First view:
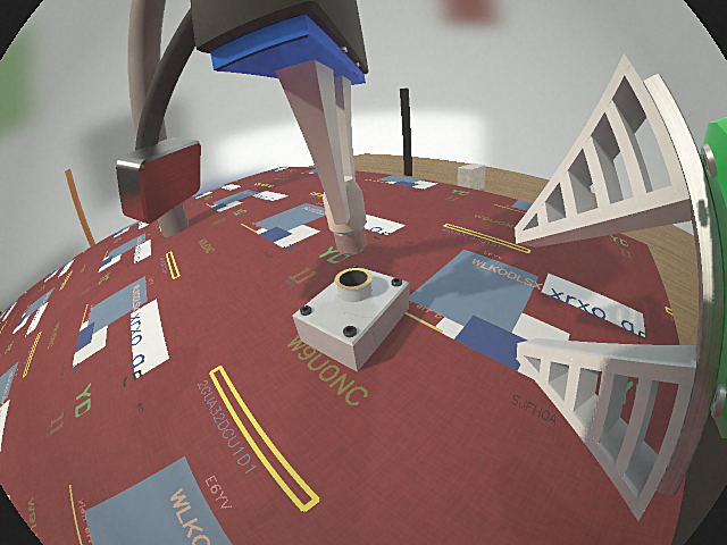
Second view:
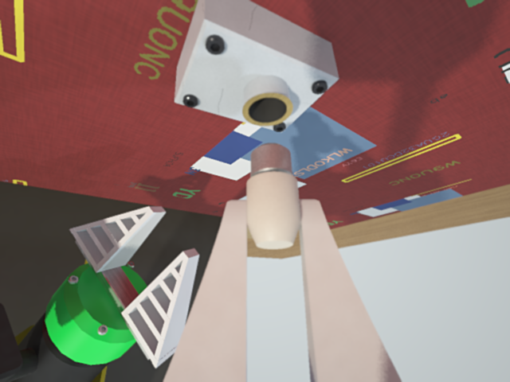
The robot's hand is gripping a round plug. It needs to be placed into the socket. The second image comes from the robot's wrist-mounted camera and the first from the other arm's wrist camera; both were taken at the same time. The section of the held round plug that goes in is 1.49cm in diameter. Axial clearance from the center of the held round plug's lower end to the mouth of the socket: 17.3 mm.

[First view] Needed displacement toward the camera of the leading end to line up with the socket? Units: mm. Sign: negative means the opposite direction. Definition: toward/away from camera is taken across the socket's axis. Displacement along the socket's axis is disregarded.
-0.3
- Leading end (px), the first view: x=352, y=249
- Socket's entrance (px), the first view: x=353, y=278
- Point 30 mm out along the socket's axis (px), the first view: x=346, y=225
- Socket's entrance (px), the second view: x=267, y=110
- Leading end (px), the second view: x=270, y=150
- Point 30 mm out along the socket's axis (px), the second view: x=273, y=179
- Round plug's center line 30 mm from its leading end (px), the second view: x=273, y=227
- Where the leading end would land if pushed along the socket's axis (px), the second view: x=267, y=113
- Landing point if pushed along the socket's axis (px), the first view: x=356, y=278
